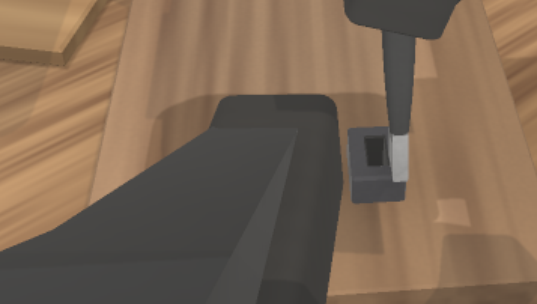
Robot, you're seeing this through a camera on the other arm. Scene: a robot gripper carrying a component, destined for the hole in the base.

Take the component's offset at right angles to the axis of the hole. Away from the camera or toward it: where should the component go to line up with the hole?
Away from it

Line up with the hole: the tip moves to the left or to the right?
left

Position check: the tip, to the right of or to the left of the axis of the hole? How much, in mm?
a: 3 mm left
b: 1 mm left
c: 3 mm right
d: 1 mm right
c

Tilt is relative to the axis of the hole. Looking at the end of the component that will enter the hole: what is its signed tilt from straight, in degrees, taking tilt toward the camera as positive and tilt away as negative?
4.8°

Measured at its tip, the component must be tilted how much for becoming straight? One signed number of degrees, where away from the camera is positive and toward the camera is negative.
+4.8°

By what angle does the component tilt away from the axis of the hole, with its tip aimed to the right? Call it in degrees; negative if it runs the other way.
3.0

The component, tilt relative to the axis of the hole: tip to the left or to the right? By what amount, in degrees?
right, 3.0 degrees

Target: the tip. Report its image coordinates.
(398, 170)

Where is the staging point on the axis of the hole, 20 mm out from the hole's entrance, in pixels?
(382, 30)

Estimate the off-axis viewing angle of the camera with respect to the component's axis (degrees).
48.1 degrees

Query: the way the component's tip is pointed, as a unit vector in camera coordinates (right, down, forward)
[-0.01, 0.82, 0.57]

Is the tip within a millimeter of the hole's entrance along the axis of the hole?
yes

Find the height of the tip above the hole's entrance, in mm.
0 mm

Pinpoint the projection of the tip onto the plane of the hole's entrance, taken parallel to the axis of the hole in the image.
(398, 172)

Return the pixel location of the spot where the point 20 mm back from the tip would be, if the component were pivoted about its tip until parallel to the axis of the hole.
(407, 49)

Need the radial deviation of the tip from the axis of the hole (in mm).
5 mm

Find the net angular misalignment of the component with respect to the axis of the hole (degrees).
5.7 degrees
